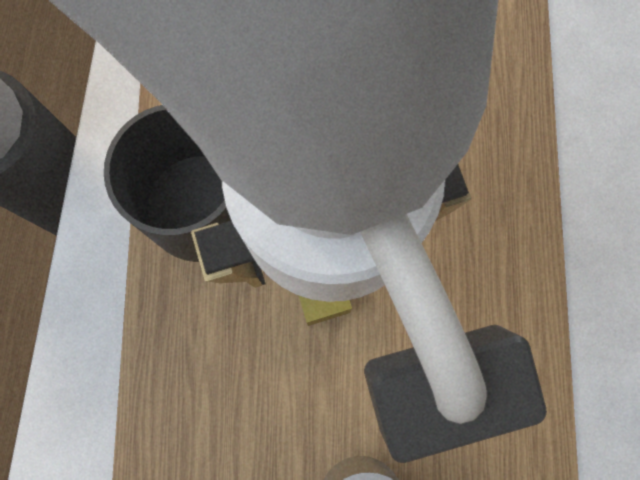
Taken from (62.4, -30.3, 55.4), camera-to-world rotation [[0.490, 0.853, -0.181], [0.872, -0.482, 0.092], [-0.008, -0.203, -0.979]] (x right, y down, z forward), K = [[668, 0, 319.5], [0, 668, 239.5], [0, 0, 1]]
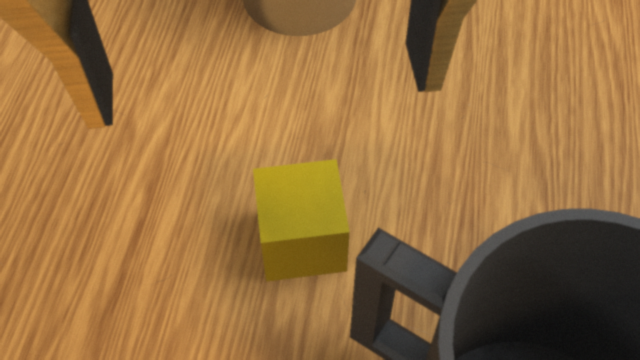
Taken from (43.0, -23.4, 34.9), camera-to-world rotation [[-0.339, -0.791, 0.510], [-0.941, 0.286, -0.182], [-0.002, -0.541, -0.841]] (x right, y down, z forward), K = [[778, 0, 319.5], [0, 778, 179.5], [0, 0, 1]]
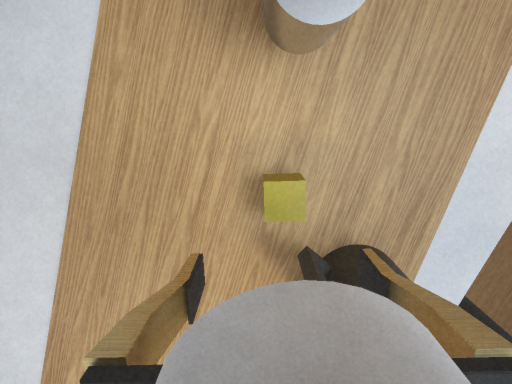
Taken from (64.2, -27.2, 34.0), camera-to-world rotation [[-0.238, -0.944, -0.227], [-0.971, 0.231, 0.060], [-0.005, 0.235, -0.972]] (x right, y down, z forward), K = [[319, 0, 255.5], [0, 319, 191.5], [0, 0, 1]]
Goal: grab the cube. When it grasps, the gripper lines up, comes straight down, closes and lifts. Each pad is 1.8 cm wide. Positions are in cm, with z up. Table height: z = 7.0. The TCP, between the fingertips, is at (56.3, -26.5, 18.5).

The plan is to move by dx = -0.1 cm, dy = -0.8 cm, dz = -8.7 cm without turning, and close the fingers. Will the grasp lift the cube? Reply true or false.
true

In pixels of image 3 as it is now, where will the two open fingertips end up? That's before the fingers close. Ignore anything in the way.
(231, 216) and (333, 213)

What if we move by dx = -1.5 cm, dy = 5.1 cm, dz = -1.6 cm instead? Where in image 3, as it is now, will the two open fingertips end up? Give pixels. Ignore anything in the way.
(133, 296) and (268, 293)

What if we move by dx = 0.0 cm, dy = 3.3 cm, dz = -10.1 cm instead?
(186, 220) and (282, 218)

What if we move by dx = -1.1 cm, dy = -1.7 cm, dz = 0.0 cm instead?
(241, 280) and (393, 276)

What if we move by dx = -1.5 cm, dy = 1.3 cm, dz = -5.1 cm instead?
(204, 257) and (320, 254)

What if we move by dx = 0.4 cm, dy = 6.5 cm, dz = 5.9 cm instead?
(0, 375) and (226, 370)

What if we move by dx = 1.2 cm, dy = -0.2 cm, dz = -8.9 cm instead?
(220, 201) and (322, 198)

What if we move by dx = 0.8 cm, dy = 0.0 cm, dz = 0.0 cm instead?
(200, 255) and (355, 251)

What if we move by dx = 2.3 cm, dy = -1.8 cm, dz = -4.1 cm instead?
(232, 200) and (360, 196)
